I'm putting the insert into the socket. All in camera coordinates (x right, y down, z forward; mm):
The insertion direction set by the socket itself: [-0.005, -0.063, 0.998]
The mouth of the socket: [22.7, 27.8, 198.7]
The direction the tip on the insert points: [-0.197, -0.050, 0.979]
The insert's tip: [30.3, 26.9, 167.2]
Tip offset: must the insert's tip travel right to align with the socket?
No
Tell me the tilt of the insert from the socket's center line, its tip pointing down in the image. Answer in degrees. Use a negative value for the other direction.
1
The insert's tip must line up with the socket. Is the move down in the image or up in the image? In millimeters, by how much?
Down, 2.8 mm
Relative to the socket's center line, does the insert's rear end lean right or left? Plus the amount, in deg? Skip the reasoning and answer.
Right, 11°
